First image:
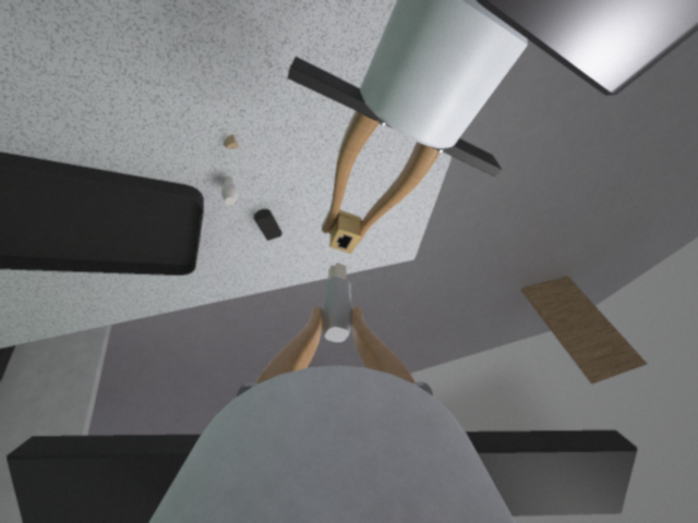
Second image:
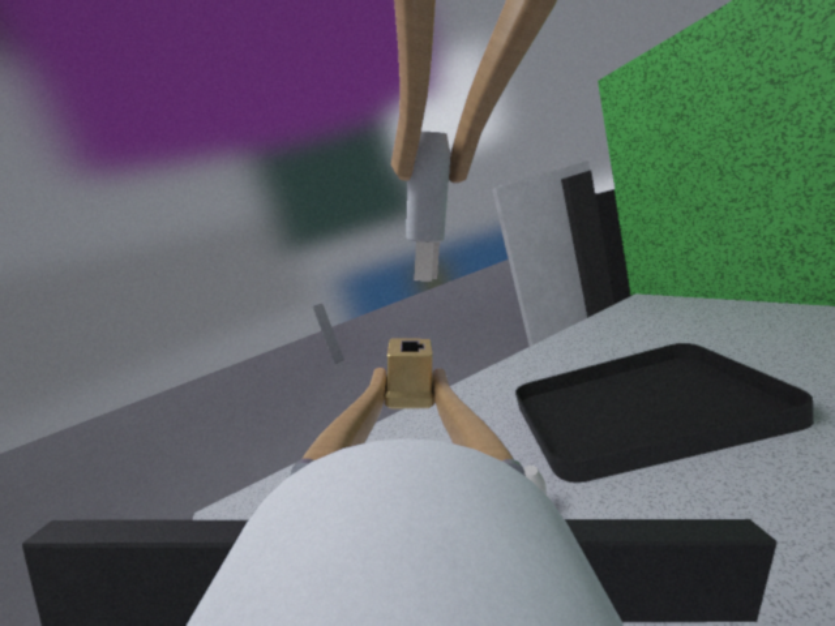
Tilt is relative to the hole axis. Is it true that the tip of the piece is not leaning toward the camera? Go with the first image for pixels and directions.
Yes
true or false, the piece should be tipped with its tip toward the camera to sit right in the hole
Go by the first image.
true
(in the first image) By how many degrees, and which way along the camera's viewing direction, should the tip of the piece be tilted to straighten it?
4.2° toward the camera
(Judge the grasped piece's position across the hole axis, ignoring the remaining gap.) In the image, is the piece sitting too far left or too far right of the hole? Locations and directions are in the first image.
Left
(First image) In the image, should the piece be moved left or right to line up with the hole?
Right
